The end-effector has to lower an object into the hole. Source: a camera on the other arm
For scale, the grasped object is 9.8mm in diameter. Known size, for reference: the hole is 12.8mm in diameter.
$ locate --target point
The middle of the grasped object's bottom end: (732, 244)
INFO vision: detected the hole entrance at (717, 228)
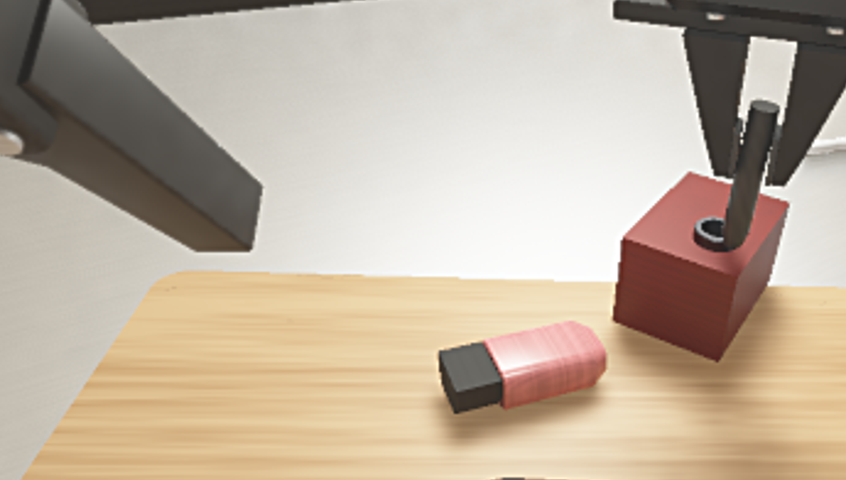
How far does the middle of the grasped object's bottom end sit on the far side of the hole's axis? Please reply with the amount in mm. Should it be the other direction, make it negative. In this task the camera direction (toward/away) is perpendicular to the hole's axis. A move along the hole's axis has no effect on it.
-9.3
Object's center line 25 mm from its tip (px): (746, 182)
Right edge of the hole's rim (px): (734, 231)
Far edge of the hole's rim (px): (719, 220)
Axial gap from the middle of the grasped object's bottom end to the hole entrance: 0.2 mm
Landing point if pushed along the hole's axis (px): (732, 244)
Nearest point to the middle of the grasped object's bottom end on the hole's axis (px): (717, 228)
